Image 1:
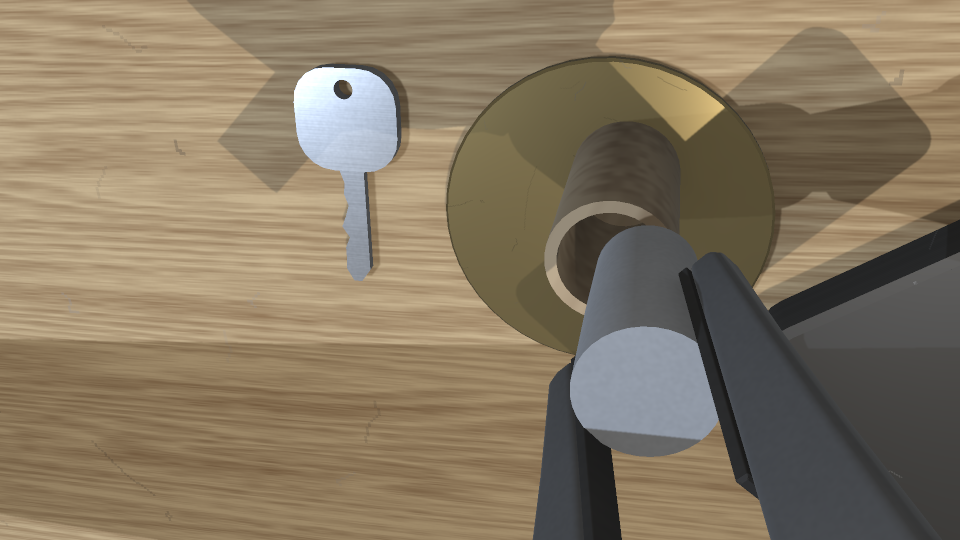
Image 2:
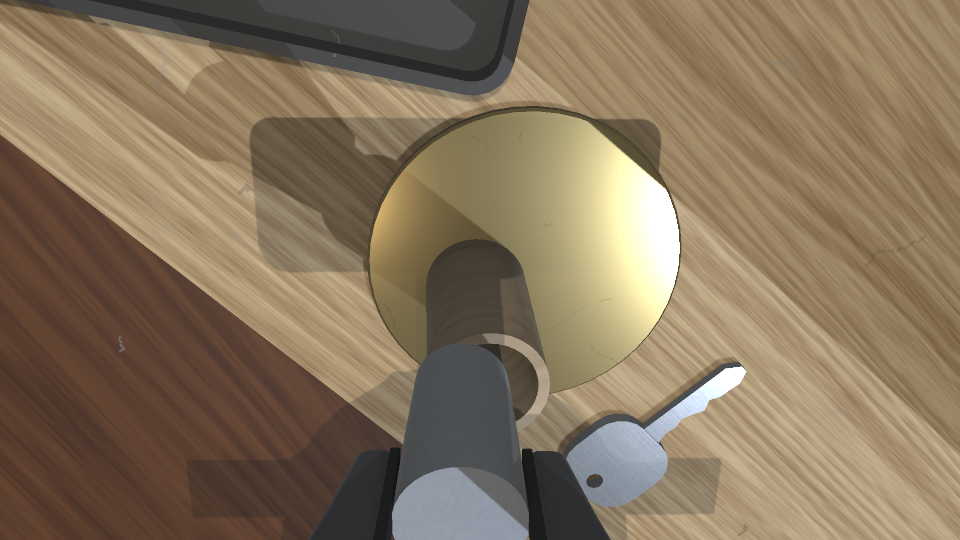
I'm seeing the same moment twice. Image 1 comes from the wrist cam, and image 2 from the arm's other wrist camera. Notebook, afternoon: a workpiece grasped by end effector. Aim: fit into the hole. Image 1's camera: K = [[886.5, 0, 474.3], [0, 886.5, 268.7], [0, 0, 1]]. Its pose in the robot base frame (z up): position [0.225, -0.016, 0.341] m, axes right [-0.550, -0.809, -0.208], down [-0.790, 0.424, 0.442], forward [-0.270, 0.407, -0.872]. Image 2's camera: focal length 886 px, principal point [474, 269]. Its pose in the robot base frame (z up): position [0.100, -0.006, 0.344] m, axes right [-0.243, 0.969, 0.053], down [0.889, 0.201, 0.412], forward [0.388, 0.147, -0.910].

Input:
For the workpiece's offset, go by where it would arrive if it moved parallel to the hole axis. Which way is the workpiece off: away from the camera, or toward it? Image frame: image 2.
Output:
toward

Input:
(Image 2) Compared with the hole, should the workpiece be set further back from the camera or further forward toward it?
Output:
Further back

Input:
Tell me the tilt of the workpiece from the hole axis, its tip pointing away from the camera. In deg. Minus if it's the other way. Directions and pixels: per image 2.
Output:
0.3

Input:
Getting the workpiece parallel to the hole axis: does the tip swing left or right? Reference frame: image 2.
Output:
left
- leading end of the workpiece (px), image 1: [647, 272]
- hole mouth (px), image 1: [610, 263]
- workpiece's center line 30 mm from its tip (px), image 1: [646, 376]
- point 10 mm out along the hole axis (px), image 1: [605, 292]
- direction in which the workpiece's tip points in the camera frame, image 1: [0.18, -0.42, 0.89]
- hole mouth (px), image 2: [488, 387]
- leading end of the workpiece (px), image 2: [461, 384]
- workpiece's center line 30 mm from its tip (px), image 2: [460, 504]
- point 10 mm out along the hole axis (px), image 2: [492, 421]
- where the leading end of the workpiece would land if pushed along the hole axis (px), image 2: [460, 370]
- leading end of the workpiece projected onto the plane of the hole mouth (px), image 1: [648, 259]

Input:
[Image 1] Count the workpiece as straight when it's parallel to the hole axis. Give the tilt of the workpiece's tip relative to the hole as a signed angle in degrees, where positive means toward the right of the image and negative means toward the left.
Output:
-1.7°
